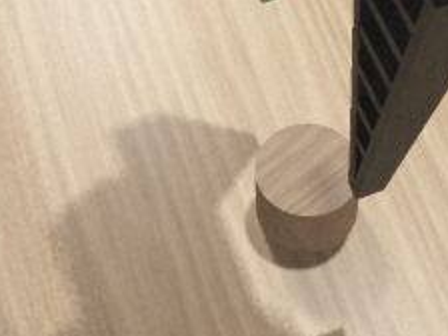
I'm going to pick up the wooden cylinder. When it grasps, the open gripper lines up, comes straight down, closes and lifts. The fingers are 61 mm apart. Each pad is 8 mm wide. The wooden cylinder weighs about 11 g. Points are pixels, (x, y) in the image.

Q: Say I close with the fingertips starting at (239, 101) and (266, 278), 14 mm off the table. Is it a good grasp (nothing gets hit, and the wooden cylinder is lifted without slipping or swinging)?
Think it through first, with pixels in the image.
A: Way in: clear.
The fingers overlap it by 10 mm from their tips.
They only catch its edge, so the first finger pushes it aside.
Answer: No.
